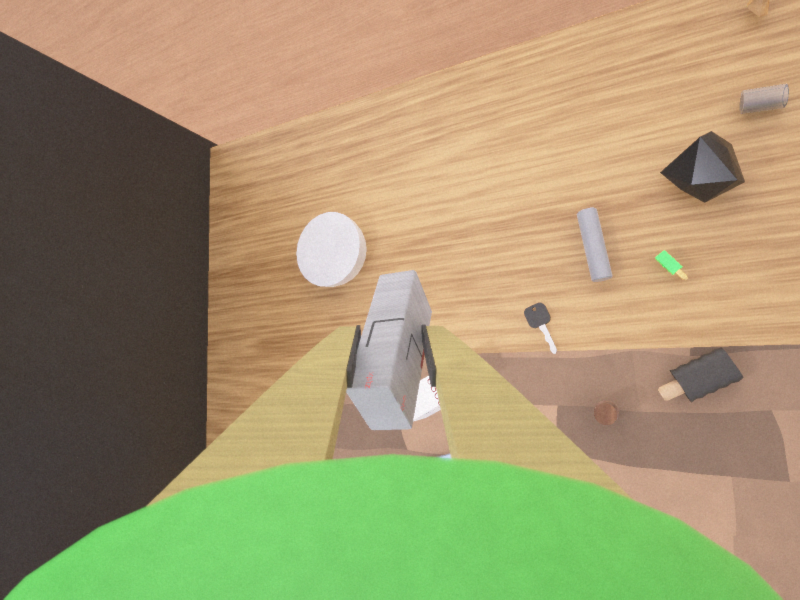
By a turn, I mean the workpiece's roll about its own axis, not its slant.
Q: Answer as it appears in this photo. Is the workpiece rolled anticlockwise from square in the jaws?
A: yes

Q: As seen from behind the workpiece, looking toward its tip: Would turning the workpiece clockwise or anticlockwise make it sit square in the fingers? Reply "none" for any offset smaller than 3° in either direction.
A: clockwise

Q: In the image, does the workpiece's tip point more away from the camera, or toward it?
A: away
